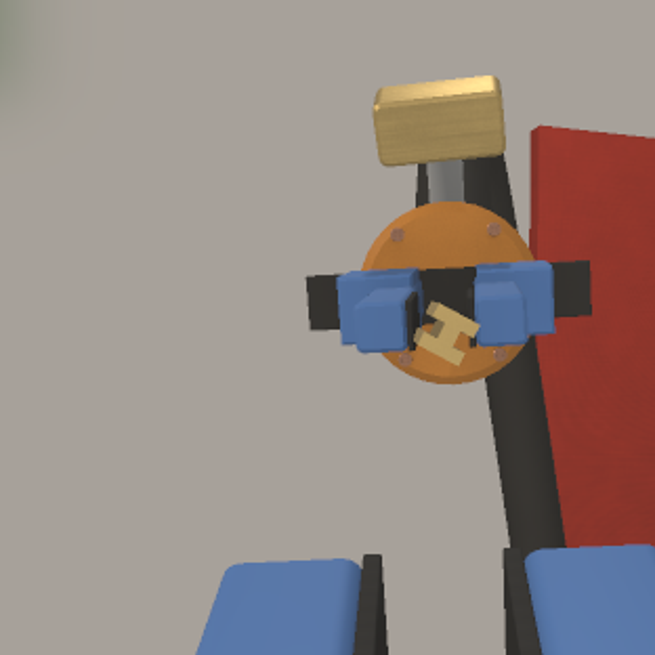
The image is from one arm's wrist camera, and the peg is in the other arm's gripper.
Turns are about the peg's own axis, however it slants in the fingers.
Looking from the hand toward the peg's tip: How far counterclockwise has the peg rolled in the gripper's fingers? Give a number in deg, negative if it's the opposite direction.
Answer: +31
